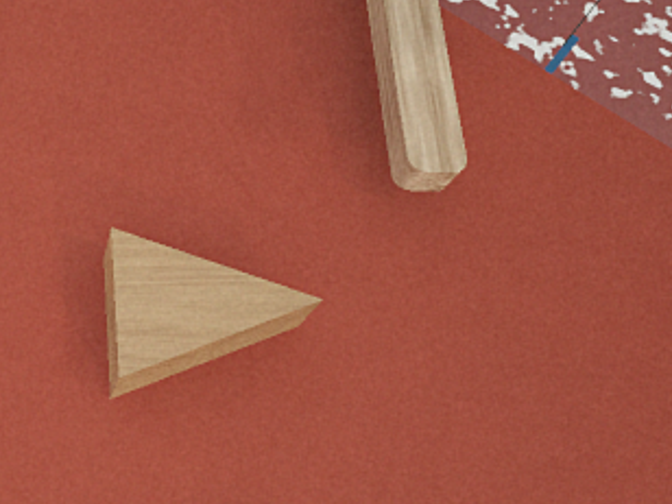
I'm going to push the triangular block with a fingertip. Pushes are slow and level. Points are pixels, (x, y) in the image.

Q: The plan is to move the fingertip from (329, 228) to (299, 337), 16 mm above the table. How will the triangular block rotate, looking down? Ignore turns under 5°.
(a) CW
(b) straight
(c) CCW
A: a
